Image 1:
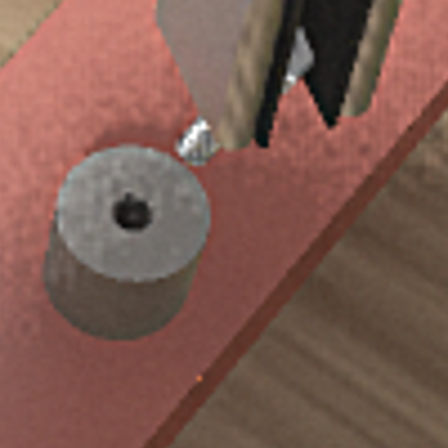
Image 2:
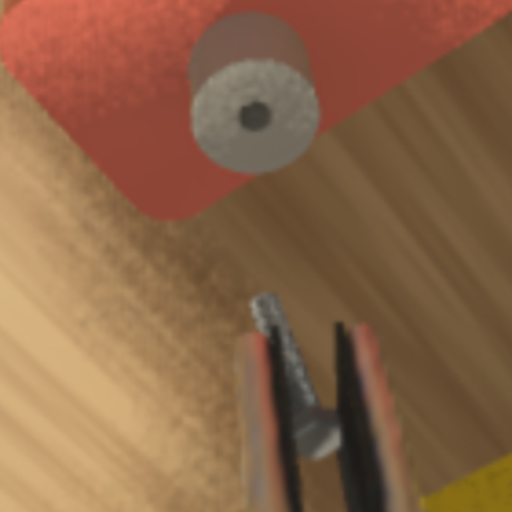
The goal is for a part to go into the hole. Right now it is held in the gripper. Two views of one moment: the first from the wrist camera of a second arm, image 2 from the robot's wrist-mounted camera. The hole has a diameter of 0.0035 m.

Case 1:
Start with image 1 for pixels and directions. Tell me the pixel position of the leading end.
(193, 150)

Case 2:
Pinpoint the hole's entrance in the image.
(133, 212)

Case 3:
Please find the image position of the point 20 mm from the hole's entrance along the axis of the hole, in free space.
(164, 95)

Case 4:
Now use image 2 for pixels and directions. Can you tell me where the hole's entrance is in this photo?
(255, 118)

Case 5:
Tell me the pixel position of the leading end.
(264, 302)

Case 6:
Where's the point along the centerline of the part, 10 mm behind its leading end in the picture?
(292, 377)

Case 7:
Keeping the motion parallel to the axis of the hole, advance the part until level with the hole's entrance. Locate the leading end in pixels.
(250, 176)

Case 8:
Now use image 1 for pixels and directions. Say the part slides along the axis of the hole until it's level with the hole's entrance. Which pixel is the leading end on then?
(153, 284)

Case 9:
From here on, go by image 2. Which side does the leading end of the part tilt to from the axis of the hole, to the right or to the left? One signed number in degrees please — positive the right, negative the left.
-10

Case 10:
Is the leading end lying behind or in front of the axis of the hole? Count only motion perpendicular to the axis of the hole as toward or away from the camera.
behind

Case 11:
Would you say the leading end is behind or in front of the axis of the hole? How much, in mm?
7.2 mm behind

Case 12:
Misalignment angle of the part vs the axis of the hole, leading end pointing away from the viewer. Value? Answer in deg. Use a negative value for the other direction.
-9

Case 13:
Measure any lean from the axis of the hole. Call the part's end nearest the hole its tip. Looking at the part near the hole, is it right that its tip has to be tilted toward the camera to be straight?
No

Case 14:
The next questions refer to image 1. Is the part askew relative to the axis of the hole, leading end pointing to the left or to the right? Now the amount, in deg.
Can't tell exactly from this view: somewhere between 26° left and 6° right. A closer look or another angle would help.

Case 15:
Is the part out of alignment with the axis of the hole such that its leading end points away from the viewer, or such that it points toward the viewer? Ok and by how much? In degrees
Hard to tell from this view: probably between 17° toward and 16° away. I'd look again from closer, or from another side.
